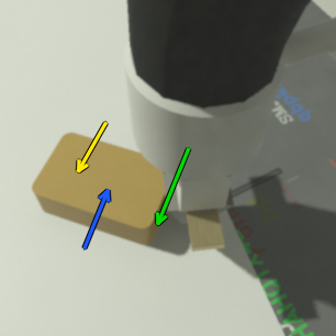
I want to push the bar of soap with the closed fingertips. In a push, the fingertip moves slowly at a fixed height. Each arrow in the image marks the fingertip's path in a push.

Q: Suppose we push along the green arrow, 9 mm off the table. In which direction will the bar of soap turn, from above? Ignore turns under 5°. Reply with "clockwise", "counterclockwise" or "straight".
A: clockwise

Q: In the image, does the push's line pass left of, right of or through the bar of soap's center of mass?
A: Right of it

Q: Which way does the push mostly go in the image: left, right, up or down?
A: down
